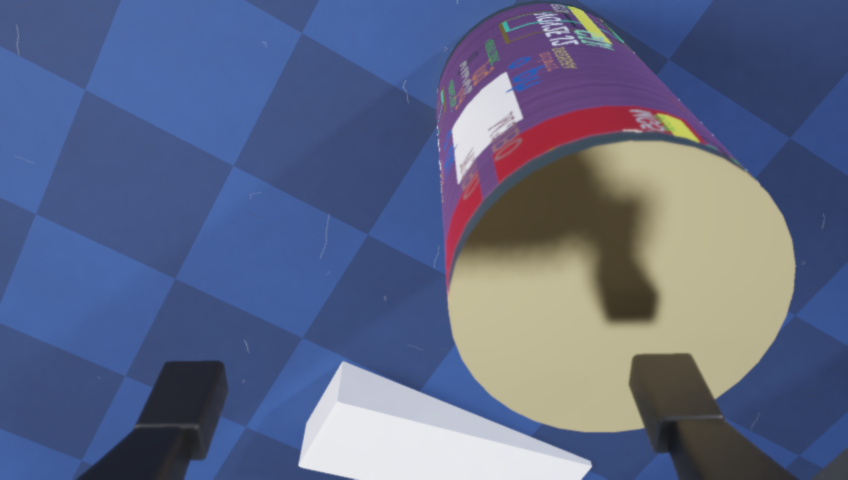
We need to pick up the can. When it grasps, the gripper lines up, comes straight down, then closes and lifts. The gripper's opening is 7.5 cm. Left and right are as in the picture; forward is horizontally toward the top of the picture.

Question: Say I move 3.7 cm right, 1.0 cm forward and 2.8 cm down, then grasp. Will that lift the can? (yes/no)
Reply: yes

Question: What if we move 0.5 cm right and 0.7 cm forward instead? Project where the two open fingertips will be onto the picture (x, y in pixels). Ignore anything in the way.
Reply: (248, 344) and (661, 337)

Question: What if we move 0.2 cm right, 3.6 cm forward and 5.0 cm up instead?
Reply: (103, 398) and (807, 387)

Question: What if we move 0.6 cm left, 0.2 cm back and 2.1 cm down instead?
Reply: (221, 320) and (576, 314)

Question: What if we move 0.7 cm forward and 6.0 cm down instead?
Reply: (276, 205) and (575, 200)
